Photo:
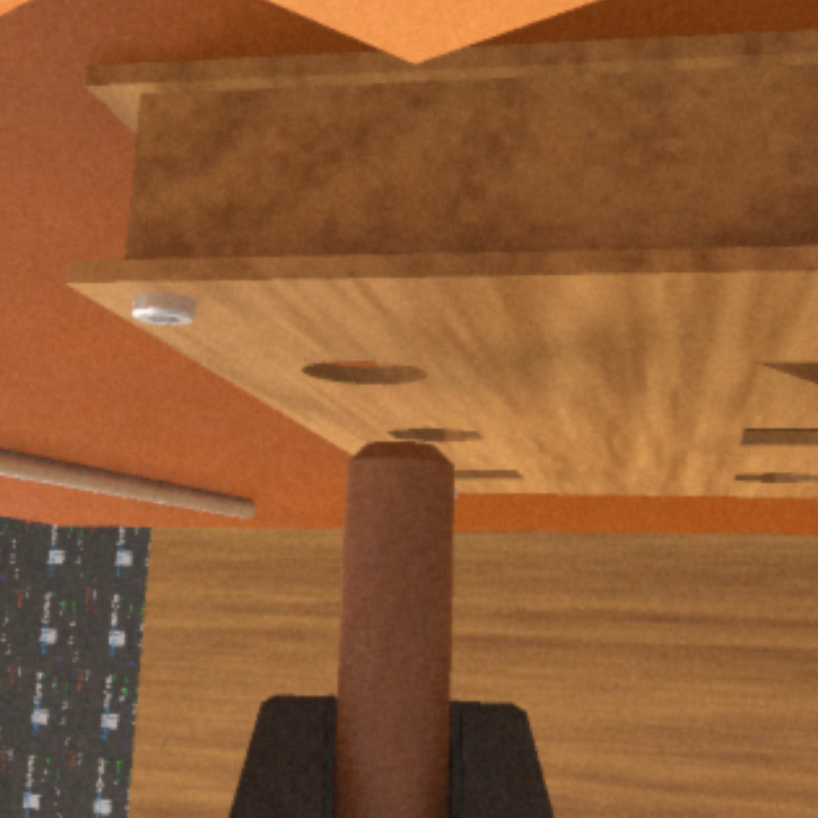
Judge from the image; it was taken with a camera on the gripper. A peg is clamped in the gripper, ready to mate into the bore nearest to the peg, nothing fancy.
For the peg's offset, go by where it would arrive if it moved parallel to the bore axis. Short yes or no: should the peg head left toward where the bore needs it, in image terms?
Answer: Yes

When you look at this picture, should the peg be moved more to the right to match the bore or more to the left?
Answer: left

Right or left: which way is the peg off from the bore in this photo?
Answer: It's off to the right.
